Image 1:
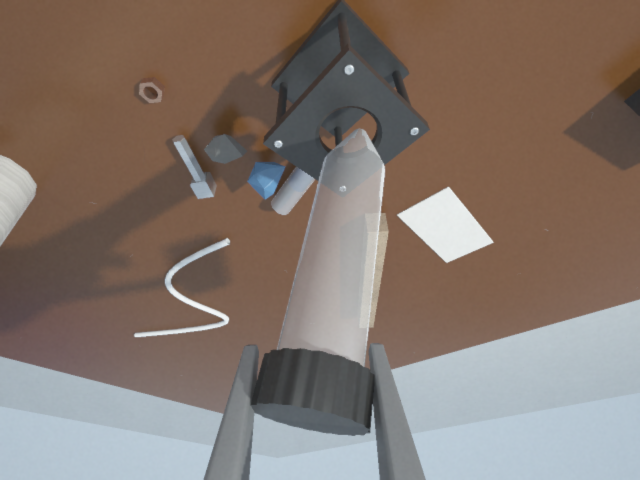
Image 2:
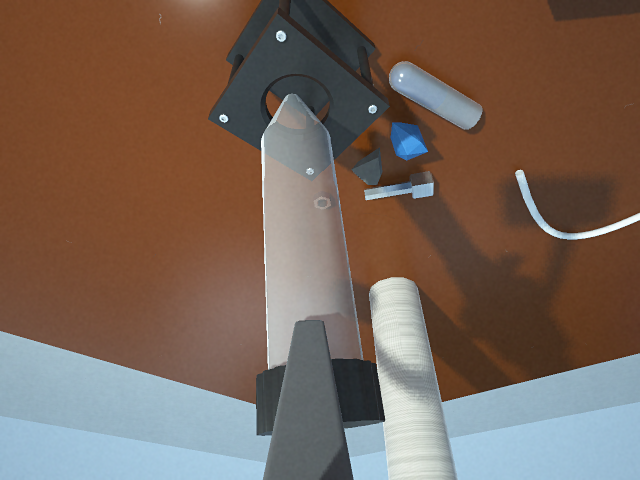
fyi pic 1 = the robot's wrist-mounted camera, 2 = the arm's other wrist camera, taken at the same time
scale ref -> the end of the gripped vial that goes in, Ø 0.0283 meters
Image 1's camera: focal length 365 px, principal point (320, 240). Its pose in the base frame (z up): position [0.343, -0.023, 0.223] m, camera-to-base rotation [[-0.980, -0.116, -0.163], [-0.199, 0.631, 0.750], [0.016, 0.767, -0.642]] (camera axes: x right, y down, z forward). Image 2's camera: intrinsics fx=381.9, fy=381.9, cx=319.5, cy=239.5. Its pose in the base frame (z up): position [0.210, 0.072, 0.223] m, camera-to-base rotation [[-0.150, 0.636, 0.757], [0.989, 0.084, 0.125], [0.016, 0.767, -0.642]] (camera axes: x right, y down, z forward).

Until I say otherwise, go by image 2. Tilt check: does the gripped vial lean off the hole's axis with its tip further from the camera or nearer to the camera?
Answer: nearer
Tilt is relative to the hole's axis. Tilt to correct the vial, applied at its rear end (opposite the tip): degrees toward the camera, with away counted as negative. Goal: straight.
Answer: 10°
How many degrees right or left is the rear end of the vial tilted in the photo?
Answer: 6° right.
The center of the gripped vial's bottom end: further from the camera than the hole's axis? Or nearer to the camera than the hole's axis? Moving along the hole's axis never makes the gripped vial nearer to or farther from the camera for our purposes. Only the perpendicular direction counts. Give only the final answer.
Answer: nearer
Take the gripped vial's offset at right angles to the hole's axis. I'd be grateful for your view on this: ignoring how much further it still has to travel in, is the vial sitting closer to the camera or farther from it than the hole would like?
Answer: closer
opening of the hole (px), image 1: (348, 136)
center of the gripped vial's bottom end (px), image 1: (359, 134)
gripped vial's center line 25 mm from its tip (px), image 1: (353, 169)
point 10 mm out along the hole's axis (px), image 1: (349, 149)
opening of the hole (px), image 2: (297, 109)
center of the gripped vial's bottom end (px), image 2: (292, 100)
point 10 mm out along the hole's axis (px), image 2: (297, 122)
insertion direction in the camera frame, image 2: [-0.02, -0.77, 0.64]
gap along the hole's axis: 1 mm
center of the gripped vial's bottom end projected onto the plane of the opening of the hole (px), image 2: (292, 99)
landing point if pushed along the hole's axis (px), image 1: (359, 133)
